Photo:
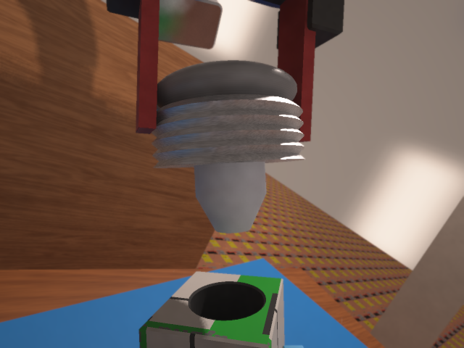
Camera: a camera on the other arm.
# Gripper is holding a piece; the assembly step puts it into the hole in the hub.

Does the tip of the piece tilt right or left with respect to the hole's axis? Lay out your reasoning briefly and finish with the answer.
Tip at (233, 229)
50 mm back along its center line: (226, 102)
If it were straight, that would be at (229, 101)
The difference has a component of 3.4 px left
At about 2.56 px/mm, that's 3.4 / 2.56 = 1.3 mm
Its back end leans asin(1.3 / 50) = 1° that way, so its tip points right
Answer: Right
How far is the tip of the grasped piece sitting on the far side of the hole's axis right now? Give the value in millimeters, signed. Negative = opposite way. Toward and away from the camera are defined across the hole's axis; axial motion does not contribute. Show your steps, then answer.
Tip at (233, 229), hole at (227, 298)
Gap along the axis ≈ 26.5 mm
Pushed straight in, it lands at (234, 294)
Its miss has a component of 3.0 px away from the camera
Scale that way ≈ 1.24 px/mm
Offset = 3.0 / 1.24 = 2.4 mm
Answer: +2.4
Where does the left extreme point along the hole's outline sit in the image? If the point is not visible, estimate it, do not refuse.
(190, 299)
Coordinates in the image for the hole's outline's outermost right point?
(263, 296)
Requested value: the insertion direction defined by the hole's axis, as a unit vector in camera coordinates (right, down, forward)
[0.03, 1.00, 0.04]
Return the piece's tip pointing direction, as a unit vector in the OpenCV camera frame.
[0.06, 1.00, 0.01]
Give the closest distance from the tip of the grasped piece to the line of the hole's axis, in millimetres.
3.9
